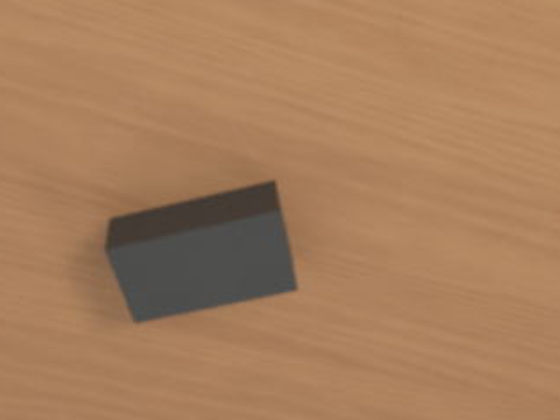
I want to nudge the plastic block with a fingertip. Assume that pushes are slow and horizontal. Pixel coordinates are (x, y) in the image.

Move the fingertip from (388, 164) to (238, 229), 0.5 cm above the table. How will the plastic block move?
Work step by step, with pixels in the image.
In the image, it goes mostly left.
The center of mass is at (202, 254). Projected to the push's height, it's at (202, 246).
The push's line passes through the center of mass.
Pushing left, through the center of mass, slides it with almost no turn.
Answer: It slides along with almost no turn.
